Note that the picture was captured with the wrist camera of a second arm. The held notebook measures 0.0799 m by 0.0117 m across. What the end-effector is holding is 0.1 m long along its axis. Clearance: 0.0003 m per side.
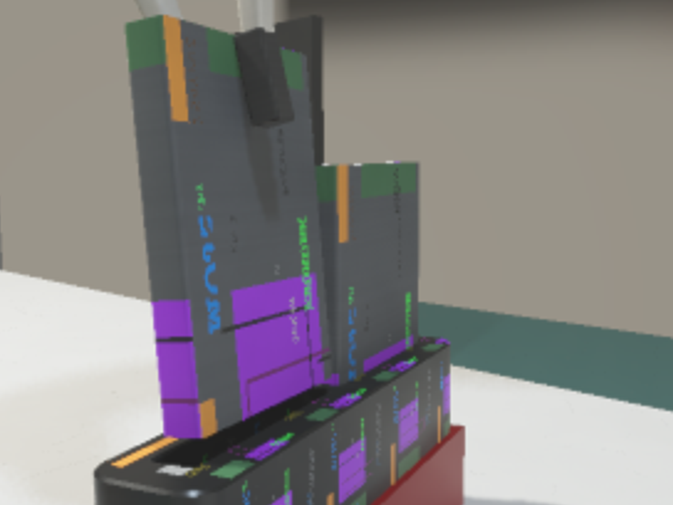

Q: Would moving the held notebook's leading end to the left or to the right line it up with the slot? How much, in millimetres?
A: left, 2 mm

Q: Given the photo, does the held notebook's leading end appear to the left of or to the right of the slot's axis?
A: right

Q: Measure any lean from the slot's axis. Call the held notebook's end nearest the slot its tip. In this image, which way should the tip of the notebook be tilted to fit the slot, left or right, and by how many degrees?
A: Left, 4 degrees

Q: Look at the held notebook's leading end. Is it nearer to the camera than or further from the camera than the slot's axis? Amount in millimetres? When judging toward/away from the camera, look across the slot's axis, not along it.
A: Can't tell exactly from this view: probably between 7 mm nearer and 4 mm further. I'd look again from closer, or from another side.

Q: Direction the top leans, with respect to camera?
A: Away from the camera.

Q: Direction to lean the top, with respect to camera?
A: Toward the camera.
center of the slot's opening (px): (251, 421)
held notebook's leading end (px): (258, 403)
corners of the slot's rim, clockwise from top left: (150, 460), (294, 386), (330, 390), (192, 468)
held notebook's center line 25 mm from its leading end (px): (250, 315)
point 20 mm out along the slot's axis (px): (249, 351)
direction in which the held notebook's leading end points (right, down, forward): [0.09, 0.99, 0.08]
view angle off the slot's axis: 73°
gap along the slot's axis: 5 mm
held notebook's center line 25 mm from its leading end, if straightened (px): (256, 315)
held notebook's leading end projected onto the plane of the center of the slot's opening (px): (258, 418)
